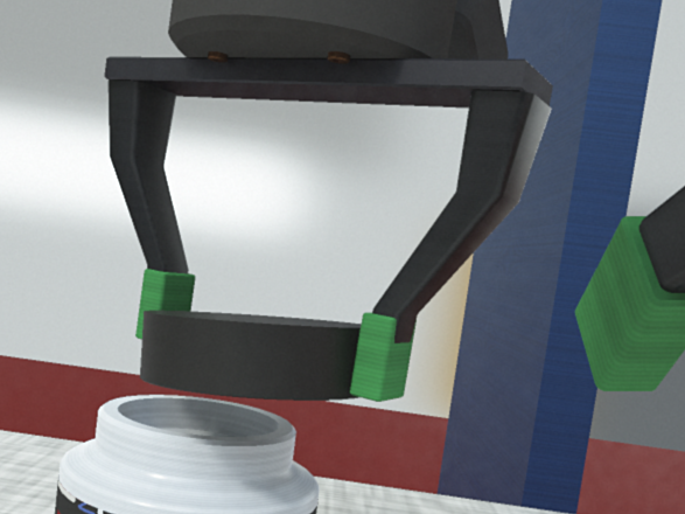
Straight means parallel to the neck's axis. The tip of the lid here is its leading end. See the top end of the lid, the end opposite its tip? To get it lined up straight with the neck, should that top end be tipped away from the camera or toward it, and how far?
Toward the camera, 3 degrees.
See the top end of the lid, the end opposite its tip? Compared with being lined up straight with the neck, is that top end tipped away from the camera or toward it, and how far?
Away from the camera, 3 degrees.
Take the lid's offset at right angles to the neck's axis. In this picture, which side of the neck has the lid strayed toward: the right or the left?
It has strayed toward the right.
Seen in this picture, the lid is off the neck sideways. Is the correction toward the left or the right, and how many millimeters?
Toward the left, 13.8 mm
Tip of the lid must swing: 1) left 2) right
1
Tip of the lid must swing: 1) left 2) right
1
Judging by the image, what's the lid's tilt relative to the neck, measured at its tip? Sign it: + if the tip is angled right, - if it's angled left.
3°
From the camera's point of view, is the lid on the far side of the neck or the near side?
The near side
